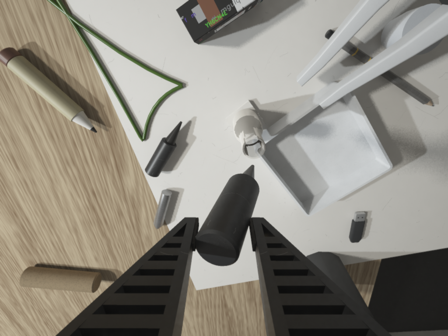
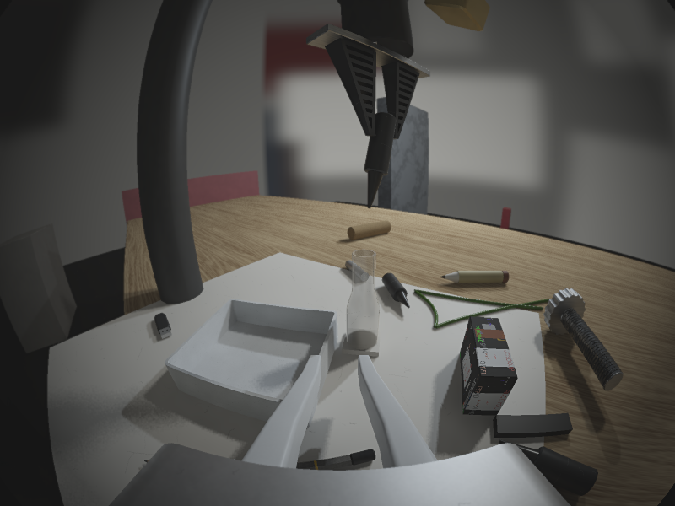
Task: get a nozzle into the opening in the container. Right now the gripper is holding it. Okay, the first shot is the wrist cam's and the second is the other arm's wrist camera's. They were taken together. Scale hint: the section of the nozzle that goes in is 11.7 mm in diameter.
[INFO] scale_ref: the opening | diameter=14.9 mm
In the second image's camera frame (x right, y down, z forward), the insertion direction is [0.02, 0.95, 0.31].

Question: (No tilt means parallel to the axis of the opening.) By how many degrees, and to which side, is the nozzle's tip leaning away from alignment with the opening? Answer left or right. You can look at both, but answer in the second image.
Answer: 11 degrees, left

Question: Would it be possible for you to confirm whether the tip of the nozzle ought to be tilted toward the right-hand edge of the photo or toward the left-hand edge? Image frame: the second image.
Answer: It ought to be tilted toward the right-hand edge.

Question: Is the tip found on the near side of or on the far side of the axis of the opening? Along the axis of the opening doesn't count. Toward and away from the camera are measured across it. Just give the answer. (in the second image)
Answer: far side

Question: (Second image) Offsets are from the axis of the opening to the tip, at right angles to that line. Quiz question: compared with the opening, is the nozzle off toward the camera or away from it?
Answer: Away from it

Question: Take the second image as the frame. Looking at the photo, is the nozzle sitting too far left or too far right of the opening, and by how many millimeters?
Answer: Too far right, 3.4 mm

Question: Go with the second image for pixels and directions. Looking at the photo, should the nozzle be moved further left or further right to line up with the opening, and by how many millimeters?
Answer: Further left, 3.4 mm

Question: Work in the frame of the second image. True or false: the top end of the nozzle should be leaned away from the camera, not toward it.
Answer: False
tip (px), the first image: (252, 166)
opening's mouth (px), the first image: (254, 148)
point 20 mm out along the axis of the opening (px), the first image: (257, 158)
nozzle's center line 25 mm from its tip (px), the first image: (244, 185)
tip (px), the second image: (369, 208)
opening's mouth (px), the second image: (364, 253)
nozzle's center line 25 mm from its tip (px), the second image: (375, 175)
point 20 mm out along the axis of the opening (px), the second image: (364, 226)
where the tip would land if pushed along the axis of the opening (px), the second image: (368, 251)
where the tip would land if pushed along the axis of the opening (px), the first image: (248, 147)

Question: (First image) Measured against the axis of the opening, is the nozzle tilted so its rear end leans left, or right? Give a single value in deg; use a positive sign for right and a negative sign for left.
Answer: -16

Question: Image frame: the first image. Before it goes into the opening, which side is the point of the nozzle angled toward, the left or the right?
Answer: It's angled toward the right.
